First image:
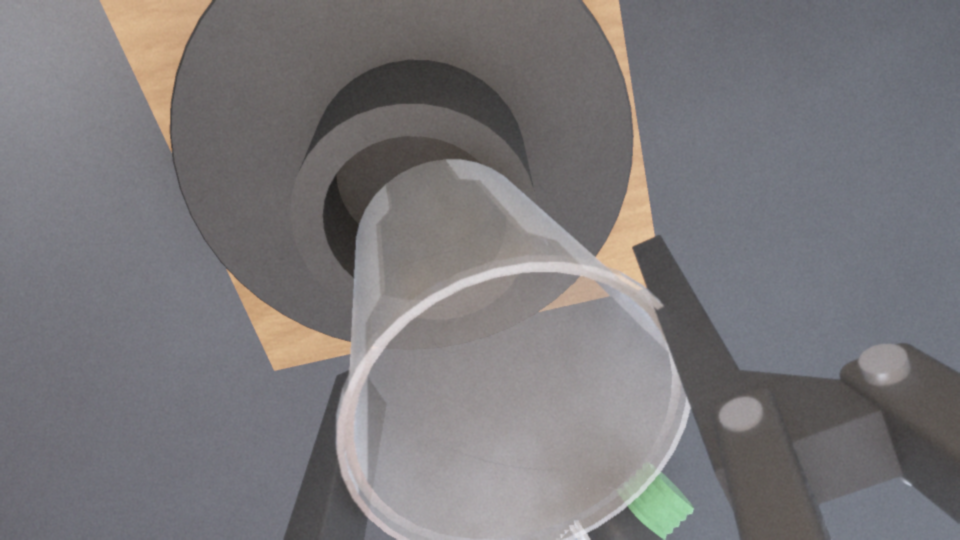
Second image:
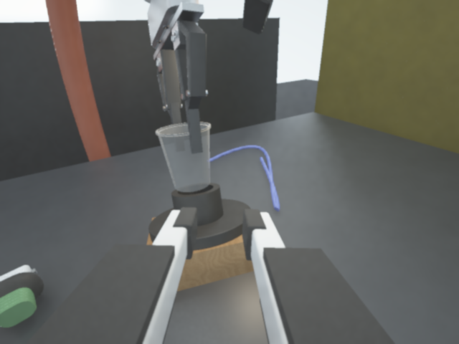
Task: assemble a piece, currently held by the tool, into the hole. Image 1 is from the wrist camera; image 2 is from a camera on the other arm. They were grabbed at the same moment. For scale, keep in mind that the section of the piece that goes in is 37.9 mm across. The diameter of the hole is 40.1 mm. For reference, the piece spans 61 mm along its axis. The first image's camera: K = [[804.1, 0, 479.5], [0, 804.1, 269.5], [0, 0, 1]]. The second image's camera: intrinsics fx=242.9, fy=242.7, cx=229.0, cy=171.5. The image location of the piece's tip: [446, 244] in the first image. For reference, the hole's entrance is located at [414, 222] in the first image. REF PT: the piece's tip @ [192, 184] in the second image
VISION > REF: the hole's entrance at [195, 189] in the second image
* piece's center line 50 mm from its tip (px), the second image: [185, 138]
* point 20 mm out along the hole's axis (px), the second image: [192, 171]

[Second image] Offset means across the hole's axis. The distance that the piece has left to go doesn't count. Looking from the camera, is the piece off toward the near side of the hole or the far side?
Near side

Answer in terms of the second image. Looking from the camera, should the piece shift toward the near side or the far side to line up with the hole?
Far side
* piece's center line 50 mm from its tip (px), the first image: [503, 380]

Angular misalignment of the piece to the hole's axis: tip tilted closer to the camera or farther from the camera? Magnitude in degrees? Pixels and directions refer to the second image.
farther, 10.9 degrees

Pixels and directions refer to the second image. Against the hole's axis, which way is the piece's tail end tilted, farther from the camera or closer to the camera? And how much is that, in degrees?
closer, 10.9 degrees
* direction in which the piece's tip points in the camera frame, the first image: [-0.22, -0.46, 0.86]
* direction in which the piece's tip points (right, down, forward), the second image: [0.09, 0.92, 0.38]
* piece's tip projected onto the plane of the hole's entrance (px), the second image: [193, 191]
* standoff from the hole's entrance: 8 mm
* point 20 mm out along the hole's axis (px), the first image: [411, 268]
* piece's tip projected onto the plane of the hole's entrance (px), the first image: [446, 227]
